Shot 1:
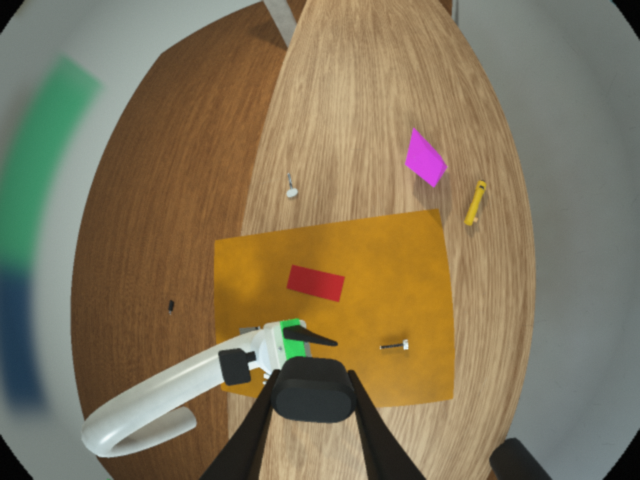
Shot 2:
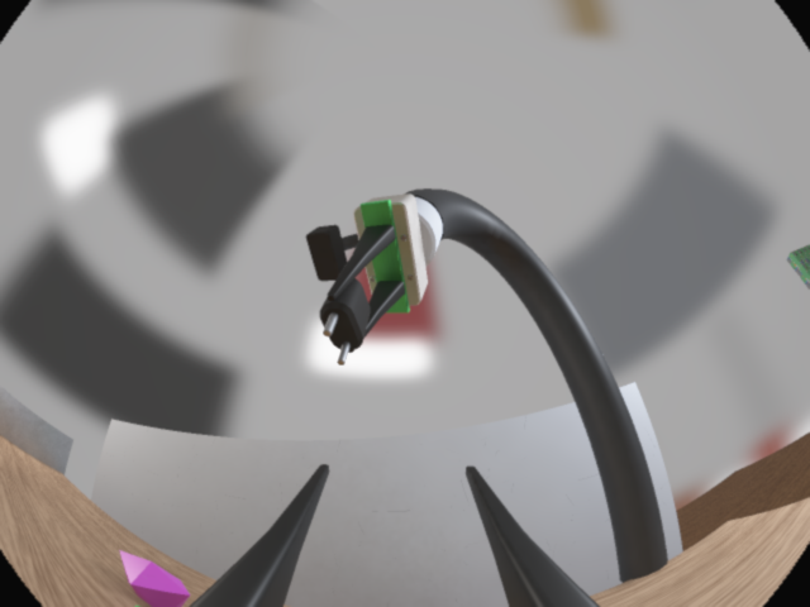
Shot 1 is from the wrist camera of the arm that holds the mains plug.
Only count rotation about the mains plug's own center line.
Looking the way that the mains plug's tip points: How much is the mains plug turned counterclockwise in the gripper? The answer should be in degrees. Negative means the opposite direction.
-5
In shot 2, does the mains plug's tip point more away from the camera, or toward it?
toward
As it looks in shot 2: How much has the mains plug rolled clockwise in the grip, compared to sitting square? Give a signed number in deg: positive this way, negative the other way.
-5
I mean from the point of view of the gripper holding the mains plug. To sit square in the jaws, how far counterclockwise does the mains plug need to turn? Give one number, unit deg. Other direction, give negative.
+5
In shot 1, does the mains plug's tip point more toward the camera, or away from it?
away
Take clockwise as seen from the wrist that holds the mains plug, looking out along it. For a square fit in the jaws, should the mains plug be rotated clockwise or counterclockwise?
counterclockwise
